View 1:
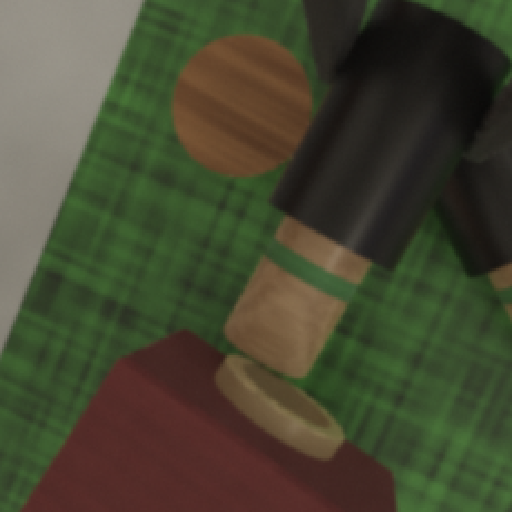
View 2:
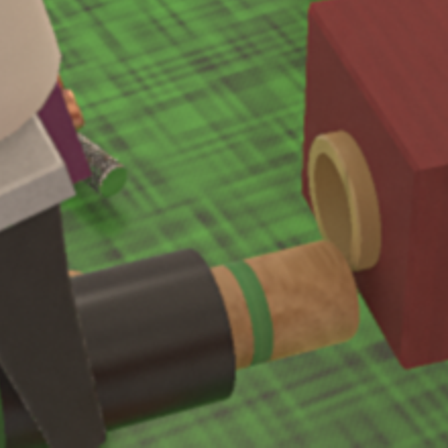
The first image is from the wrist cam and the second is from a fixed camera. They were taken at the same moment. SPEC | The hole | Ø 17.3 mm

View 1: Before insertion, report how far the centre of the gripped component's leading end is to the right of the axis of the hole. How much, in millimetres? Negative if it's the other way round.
-7
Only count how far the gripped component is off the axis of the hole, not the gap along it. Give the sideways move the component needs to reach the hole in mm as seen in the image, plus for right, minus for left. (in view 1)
+7 mm
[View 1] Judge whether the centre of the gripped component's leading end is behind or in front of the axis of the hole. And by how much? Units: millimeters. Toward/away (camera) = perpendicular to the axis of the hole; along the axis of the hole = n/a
Behind, 12 mm
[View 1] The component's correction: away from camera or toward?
Toward the camera.
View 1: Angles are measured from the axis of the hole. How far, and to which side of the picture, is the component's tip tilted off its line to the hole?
4° to the right
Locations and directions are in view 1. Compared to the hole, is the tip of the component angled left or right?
Right.
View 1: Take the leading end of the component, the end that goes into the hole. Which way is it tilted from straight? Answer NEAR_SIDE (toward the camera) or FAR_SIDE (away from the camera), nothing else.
FAR_SIDE
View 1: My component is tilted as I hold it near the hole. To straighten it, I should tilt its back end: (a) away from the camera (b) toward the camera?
a
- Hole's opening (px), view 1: [286, 395]
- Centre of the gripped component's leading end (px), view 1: [263, 353]
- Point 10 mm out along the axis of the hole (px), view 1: [320, 344]
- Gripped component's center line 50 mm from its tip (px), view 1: [406, 101]
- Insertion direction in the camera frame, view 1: [-0.54, 0.83, 0.13]
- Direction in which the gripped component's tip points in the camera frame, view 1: [-0.47, 0.87, 0.15]
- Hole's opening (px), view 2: [332, 203]
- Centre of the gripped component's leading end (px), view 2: [337, 289]
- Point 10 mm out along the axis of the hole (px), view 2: [276, 215]
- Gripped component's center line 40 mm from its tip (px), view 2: [112, 347]
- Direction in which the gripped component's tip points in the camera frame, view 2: [0.93, -0.18, 0.32]
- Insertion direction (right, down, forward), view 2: [0.96, -0.16, 0.25]
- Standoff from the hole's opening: 1 mm
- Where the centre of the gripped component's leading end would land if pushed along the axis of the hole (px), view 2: [345, 287]
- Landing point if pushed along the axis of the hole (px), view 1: [259, 359]
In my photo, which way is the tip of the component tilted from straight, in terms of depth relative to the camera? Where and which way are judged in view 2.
Away from the camera
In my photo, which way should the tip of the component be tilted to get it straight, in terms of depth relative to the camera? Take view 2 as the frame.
Toward the camera
